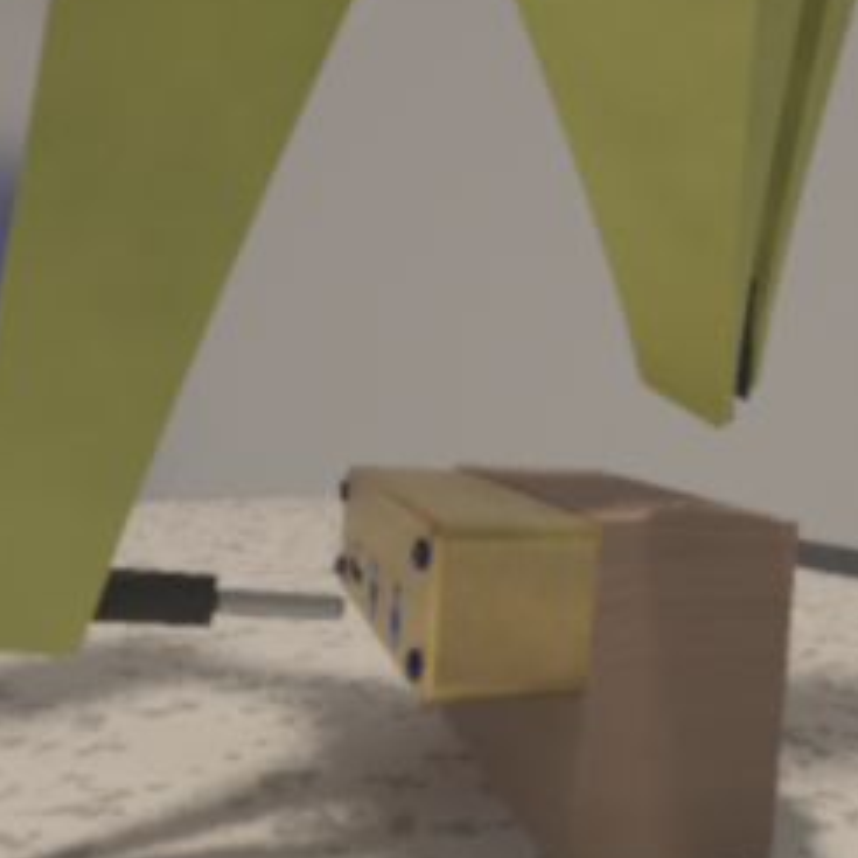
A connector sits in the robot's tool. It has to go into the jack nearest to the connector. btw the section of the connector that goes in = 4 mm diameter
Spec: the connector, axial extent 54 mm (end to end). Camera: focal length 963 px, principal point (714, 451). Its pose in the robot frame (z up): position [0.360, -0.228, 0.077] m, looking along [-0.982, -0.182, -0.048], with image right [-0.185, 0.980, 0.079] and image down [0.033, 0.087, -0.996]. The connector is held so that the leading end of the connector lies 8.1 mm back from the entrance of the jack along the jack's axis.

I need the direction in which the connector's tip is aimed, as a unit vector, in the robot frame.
[-0.63, 0.77, -0.09]
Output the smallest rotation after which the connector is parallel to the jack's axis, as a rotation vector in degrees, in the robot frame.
[4, 3, 0]
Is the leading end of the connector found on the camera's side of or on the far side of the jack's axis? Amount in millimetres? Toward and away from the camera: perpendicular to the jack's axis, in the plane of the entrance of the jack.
Can't tell exactly from this view: somewhere between 8.0 mm to the camera's side and 4.0 mm to the far side. A closer look or another angle would help.
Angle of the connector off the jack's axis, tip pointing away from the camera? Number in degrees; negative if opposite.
1.1
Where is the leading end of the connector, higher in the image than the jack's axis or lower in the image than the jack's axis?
Higher
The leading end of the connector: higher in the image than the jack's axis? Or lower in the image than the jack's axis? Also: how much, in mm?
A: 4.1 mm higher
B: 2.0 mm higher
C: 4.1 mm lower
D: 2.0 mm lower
B
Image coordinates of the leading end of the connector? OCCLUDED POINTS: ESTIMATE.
(343, 608)
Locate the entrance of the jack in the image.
(395, 619)
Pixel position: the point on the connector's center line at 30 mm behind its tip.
(119, 595)
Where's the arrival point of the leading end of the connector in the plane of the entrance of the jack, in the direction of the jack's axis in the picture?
(397, 606)
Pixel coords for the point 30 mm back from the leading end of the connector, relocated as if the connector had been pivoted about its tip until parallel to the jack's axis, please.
(117, 614)
